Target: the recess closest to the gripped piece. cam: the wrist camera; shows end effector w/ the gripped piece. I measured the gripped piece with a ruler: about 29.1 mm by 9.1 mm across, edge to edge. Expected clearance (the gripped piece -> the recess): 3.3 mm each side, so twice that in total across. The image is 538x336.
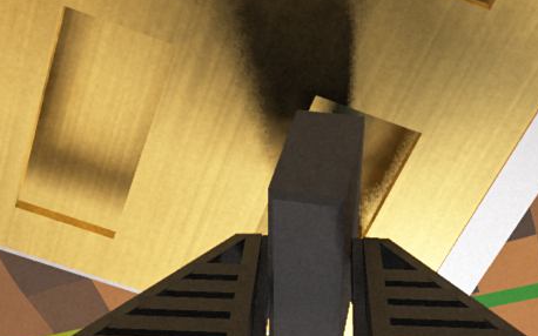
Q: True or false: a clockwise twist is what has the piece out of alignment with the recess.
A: False
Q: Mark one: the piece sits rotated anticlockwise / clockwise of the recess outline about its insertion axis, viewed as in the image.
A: anticlockwise
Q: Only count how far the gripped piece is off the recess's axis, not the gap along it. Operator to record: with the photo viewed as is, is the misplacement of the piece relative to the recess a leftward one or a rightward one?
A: Rightward
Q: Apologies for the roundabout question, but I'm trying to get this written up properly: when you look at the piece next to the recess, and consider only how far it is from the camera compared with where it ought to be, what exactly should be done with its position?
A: Move it farther from the camera
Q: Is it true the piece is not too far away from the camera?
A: Yes
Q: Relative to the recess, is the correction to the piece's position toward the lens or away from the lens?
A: Away from the lens
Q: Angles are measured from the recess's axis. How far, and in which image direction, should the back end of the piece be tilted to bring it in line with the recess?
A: 7.4° to the right
